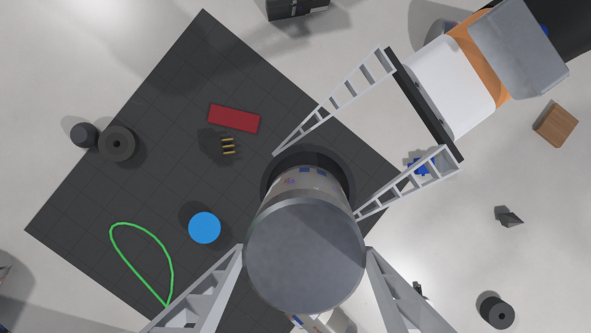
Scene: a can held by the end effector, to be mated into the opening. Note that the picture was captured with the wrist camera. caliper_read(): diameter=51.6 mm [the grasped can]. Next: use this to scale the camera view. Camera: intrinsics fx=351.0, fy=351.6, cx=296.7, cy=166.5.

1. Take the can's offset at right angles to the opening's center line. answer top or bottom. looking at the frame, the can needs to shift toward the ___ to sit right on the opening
top

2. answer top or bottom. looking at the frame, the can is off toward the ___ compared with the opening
bottom

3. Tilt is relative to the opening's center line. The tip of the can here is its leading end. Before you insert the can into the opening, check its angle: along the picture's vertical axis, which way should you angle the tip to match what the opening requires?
Down
